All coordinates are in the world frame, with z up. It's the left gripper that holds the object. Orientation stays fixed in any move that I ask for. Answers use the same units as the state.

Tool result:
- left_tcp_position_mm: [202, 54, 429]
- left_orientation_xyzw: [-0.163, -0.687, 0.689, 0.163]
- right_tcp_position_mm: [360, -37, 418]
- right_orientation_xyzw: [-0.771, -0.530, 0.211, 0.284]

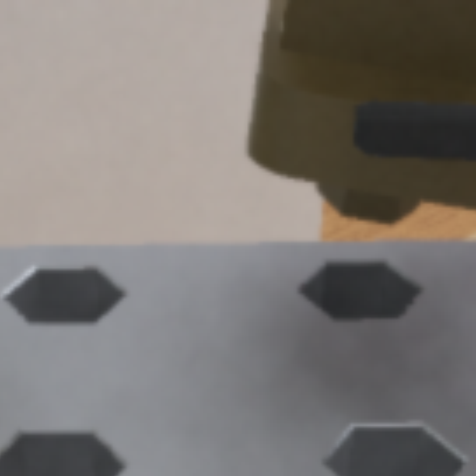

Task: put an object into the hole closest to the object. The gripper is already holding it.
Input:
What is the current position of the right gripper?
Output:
[360, -37, 418]
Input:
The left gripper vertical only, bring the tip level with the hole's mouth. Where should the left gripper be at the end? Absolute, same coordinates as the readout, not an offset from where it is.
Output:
[202, 54, 420]
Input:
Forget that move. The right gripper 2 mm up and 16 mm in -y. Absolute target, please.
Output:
[360, -53, 420]
